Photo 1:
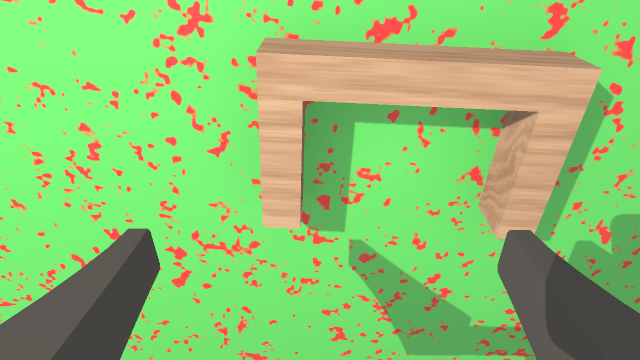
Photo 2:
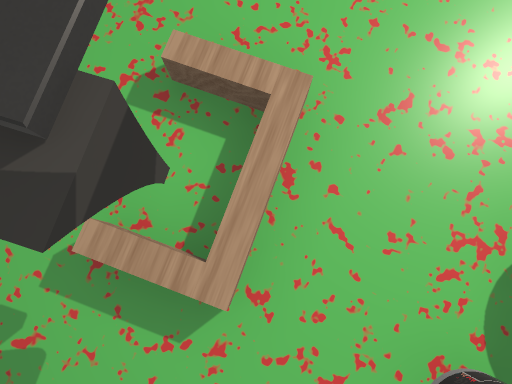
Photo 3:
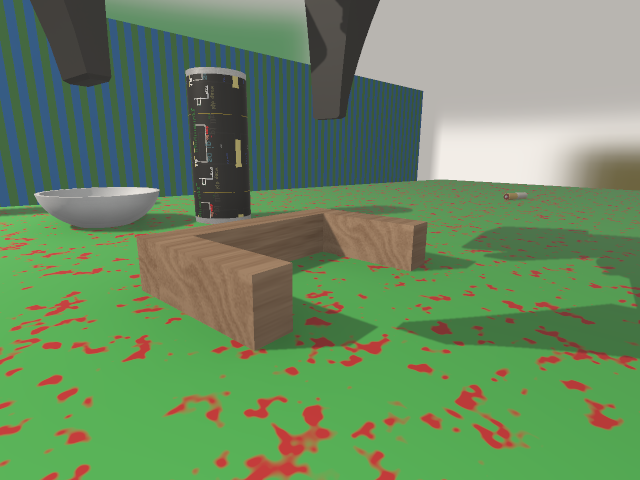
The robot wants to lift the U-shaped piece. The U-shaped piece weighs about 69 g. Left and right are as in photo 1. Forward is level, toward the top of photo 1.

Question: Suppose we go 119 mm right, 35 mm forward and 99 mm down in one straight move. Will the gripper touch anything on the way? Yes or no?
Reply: Yes
